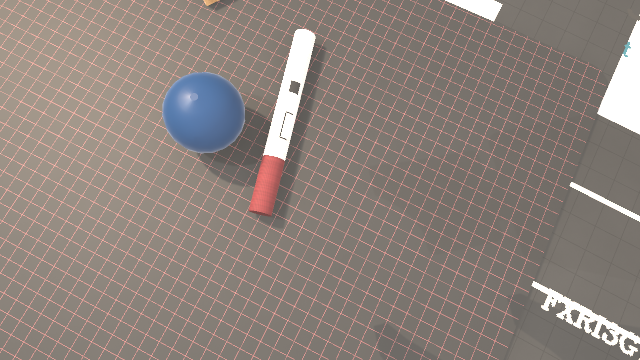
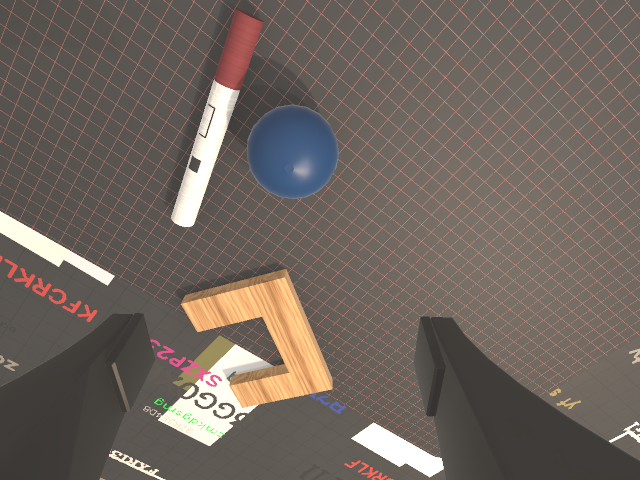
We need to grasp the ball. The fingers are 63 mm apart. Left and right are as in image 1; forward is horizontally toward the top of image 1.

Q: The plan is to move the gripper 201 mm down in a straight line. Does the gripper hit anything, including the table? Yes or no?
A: Yes
